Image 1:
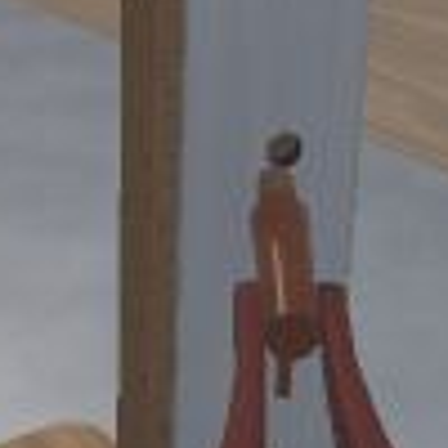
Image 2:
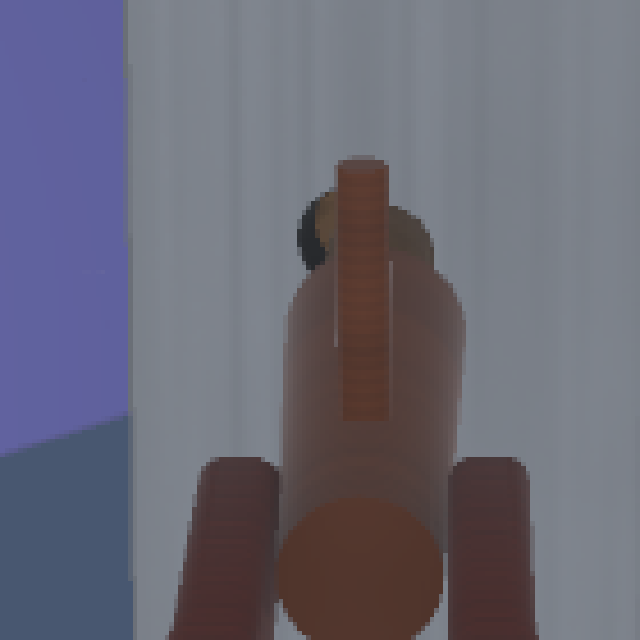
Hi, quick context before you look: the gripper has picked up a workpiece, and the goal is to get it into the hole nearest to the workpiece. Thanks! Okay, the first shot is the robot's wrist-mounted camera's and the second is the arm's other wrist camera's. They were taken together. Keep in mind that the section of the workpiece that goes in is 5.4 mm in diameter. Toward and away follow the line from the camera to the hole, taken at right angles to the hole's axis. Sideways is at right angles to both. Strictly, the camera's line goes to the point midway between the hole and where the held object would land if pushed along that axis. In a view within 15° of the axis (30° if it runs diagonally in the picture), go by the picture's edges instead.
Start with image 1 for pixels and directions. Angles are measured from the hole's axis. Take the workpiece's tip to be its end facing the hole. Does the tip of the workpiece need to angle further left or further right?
Further left
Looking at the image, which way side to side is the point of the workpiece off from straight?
Right
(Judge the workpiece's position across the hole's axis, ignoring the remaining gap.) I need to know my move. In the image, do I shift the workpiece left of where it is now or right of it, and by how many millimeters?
Right of it, 3.8 mm
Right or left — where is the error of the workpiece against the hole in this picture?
Left
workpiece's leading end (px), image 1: (275, 181)
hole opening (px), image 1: (284, 150)
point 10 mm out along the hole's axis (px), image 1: (305, 178)
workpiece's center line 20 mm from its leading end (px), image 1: (282, 248)
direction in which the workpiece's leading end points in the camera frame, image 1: [-0.01, -0.35, 0.94]
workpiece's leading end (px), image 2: (380, 254)
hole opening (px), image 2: (351, 242)
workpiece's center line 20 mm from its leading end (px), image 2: (372, 391)
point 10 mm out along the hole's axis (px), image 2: (296, 303)
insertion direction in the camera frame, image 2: [0.26, -0.19, 0.95]
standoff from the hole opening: 6.8 mm
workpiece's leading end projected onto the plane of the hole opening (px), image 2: (415, 214)
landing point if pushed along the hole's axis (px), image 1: (262, 162)
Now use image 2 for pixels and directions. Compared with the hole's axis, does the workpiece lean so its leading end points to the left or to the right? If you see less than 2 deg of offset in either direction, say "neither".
left
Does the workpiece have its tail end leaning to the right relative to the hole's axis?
yes
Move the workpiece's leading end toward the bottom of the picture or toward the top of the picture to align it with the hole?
down
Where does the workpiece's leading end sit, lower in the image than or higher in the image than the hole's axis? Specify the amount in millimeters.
1.8 mm higher
